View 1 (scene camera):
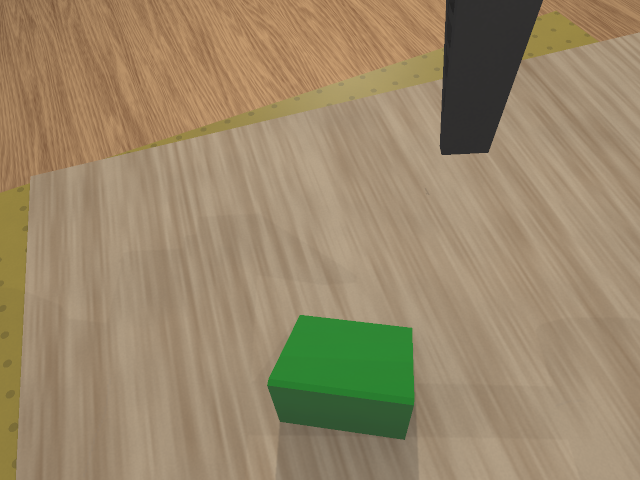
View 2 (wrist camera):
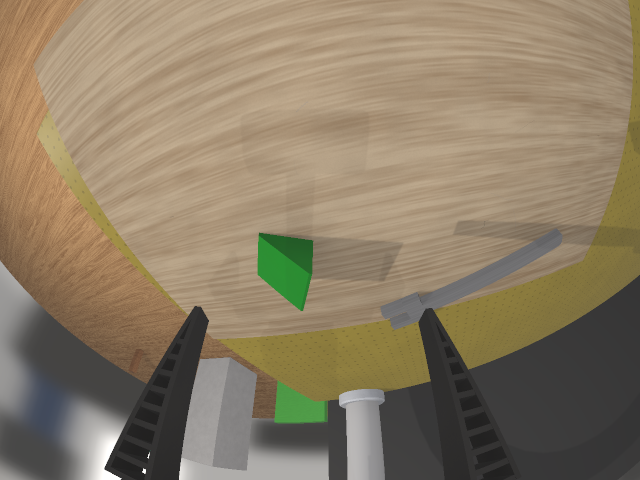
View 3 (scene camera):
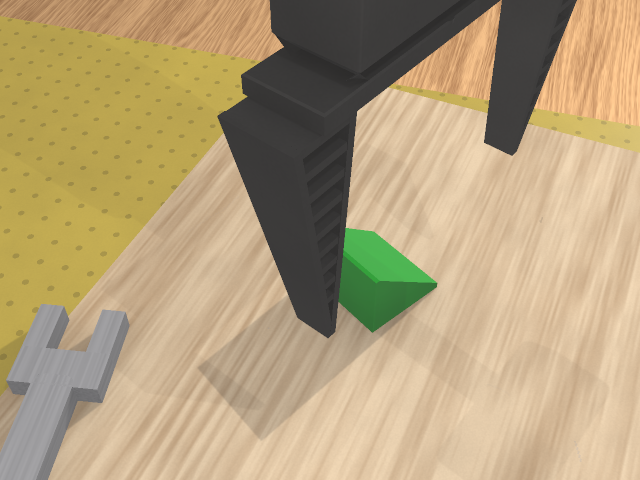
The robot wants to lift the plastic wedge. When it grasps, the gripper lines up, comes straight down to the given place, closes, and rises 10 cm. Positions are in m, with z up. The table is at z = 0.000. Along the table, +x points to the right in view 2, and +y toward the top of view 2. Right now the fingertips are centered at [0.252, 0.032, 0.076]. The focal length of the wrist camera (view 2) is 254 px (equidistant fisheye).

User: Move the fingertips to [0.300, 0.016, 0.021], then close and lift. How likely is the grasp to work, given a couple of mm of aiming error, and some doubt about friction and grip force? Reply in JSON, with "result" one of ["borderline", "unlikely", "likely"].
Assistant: {"result": "unlikely"}
